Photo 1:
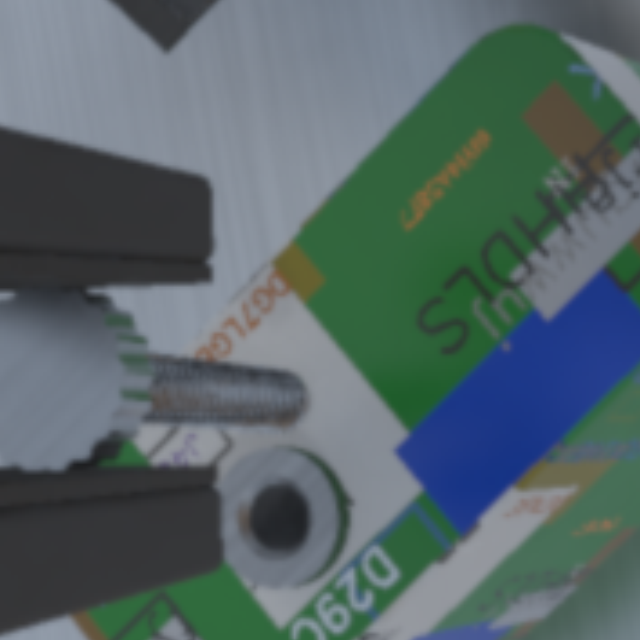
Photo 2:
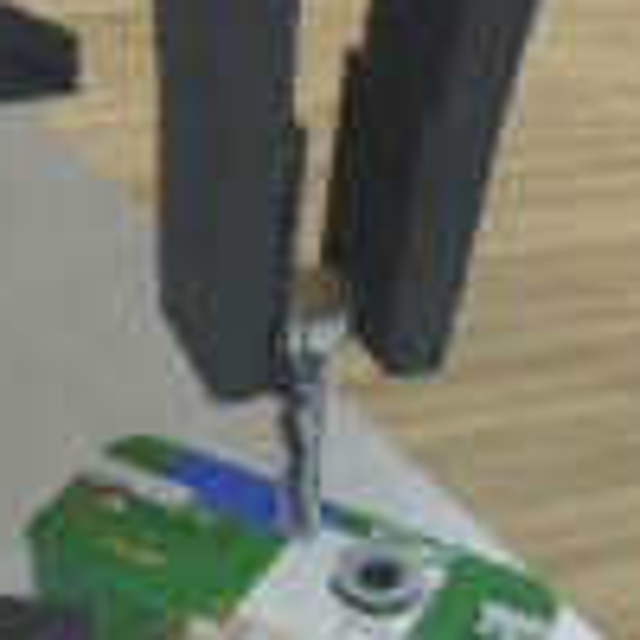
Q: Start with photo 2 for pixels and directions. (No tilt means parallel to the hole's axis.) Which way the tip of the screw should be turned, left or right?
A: It should be turned to the left.
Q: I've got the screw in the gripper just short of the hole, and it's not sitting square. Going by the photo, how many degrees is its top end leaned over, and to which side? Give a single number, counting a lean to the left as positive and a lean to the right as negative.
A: 3°
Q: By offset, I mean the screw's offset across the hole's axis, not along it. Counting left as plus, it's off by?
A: 10 mm
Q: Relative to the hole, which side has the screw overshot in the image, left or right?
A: Left
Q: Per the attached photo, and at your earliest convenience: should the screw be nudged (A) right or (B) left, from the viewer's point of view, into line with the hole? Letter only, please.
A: A
